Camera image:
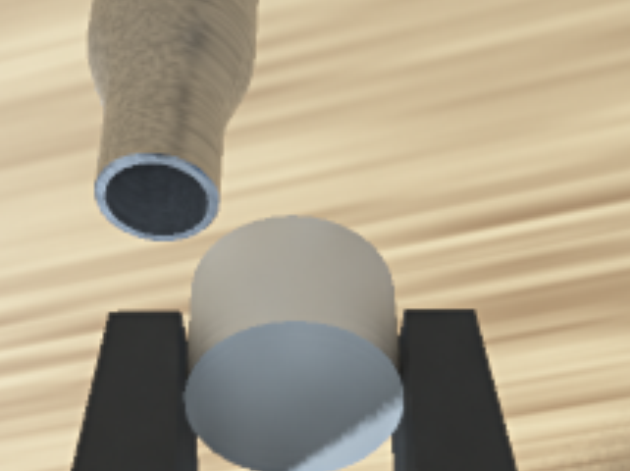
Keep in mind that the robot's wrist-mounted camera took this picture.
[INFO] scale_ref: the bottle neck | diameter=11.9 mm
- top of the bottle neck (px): [156, 200]
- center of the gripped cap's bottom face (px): [293, 295]
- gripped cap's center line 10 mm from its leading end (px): [294, 377]
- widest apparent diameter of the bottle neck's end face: 127 px
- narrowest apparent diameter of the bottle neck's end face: 87 px
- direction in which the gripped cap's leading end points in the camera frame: [-0.05, -0.74, 0.67]
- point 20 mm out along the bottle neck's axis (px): [140, 369]
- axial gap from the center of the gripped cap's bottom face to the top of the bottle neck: 16.7 mm
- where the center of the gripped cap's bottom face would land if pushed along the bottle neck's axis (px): [296, 154]
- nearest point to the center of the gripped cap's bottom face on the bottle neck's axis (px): [143, 339]
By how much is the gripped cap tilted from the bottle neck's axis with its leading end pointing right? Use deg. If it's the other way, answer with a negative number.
-1
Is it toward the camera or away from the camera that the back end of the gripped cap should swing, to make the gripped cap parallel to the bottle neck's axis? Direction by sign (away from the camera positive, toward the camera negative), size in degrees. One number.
10
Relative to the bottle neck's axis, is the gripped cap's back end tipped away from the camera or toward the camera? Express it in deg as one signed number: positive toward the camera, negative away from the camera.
10
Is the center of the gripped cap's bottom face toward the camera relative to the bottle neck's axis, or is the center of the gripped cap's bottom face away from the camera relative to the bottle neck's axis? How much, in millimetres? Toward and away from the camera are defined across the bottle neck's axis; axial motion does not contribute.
toward, 7.7 mm
